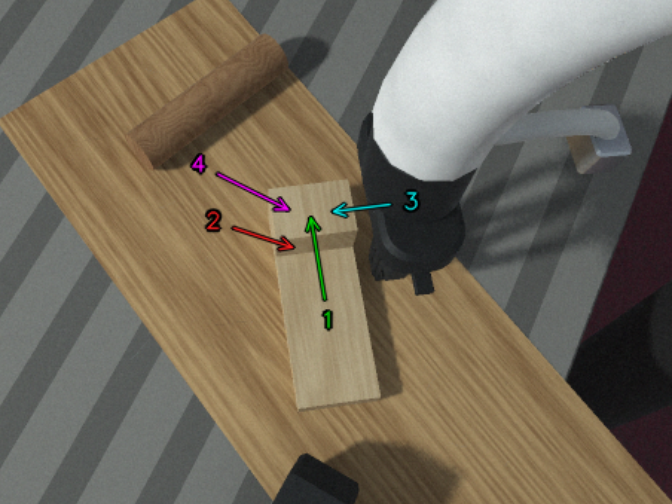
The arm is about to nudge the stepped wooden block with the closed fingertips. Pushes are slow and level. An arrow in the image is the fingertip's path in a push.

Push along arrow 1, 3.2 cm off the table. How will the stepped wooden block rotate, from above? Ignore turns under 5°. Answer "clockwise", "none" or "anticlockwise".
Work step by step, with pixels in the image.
The push goes from (324, 299) to (311, 218).
In the image, it goes mostly up.
The center of mass is at (317, 270). Projected to the push's height, it's at (319, 262).
The push's line passes through the center of mass.
Pushing up, through the center of mass, slides it with almost no turn.
Answer: none
